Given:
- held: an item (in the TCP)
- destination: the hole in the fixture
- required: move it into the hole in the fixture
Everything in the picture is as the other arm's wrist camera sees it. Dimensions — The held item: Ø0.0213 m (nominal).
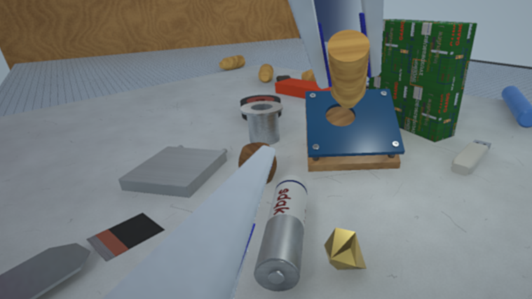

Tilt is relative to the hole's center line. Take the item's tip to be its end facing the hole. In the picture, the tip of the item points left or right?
right
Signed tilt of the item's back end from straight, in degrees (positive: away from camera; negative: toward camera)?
-9°
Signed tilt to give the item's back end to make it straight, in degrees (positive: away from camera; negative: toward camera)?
+9°
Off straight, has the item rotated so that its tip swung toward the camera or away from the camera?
Away from the camera
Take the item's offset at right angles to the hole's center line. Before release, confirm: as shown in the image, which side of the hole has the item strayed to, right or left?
Right
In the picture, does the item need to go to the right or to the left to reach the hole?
It needs to go to the left.
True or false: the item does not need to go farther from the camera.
False
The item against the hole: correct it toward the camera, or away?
away
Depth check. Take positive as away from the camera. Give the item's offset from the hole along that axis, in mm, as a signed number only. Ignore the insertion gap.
-5.9
